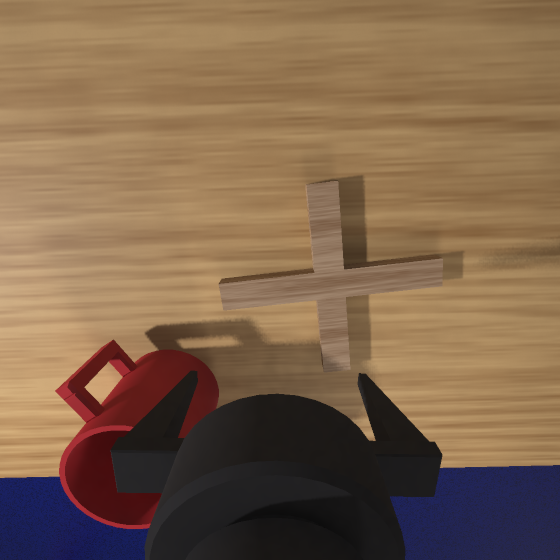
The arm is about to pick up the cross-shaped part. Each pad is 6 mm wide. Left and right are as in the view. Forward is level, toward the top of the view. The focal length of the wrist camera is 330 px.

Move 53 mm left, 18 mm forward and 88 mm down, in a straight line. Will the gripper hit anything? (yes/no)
no

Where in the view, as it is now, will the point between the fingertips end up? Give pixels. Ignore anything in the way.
(202, 279)

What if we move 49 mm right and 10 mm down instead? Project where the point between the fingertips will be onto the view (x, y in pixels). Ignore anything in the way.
(381, 365)

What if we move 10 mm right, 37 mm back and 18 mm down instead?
(297, 418)
